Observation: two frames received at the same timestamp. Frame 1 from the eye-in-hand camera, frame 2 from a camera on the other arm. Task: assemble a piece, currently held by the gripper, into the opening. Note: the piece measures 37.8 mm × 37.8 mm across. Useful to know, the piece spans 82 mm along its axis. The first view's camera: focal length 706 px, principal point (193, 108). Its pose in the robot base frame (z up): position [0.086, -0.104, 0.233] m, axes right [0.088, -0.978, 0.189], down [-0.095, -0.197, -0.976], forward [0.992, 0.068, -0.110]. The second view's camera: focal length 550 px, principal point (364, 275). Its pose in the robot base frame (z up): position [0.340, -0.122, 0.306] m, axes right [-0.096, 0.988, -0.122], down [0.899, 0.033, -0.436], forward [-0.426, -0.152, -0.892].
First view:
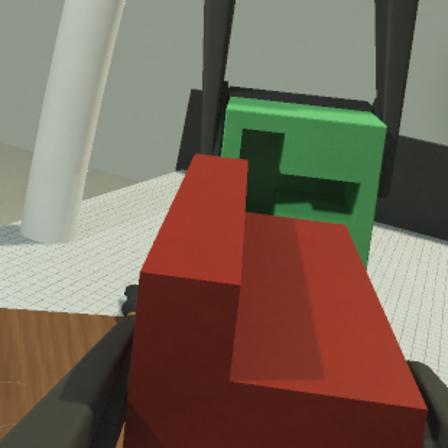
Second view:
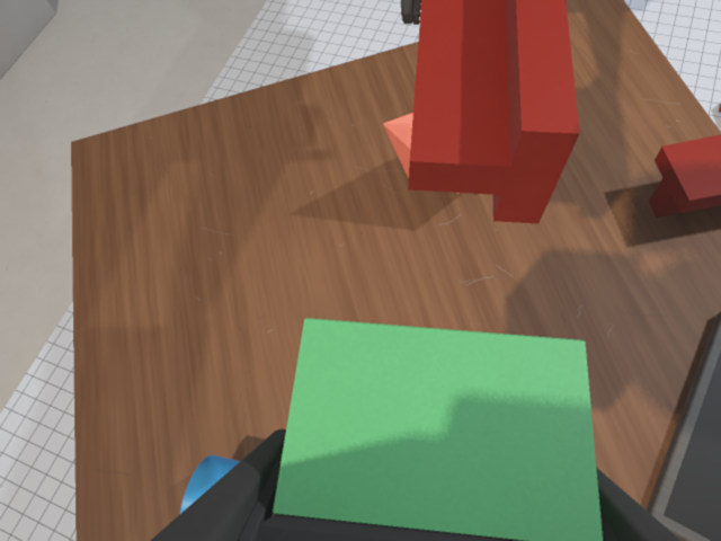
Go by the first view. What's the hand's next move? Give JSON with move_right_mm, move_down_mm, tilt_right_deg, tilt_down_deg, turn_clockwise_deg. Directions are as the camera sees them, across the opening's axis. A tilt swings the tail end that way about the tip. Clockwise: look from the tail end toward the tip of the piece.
{"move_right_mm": 10.3, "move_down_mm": 2.3, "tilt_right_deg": 0, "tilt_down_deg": 1, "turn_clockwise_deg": 0}
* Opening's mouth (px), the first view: (296, 195)
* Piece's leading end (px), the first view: (264, 238)
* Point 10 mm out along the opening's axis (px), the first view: (298, 203)
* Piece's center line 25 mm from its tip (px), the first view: (265, 275)
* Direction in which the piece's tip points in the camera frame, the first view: [0.09, -0.12, 0.99]
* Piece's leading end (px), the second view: (482, 180)
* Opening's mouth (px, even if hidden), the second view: (431, 371)
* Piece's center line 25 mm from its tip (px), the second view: (481, 107)
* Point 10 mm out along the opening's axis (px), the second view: (433, 328)
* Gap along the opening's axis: 51.8 mm
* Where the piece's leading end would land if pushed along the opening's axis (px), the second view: (481, 373)
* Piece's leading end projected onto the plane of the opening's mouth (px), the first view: (263, 187)
